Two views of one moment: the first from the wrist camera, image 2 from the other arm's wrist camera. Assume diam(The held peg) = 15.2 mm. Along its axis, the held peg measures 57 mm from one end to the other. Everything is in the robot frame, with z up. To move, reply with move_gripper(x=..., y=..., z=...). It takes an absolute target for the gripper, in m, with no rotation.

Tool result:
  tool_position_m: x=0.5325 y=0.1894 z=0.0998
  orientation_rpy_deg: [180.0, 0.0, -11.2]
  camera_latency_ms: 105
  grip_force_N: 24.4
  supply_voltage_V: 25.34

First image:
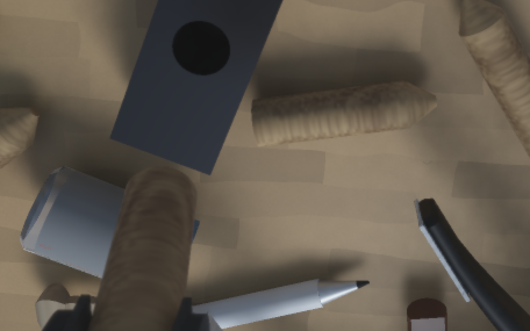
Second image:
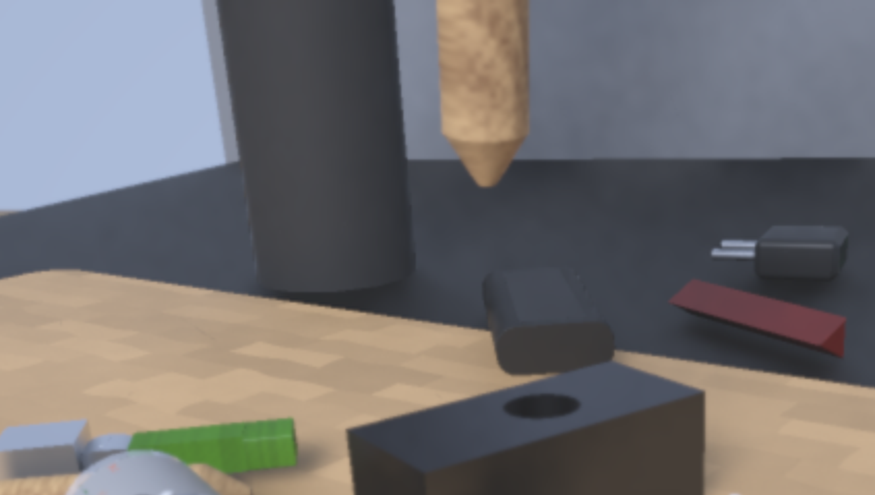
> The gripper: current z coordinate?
0.0998
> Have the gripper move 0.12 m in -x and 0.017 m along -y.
move_gripper(x=0.4125, y=0.1724, z=0.0998)
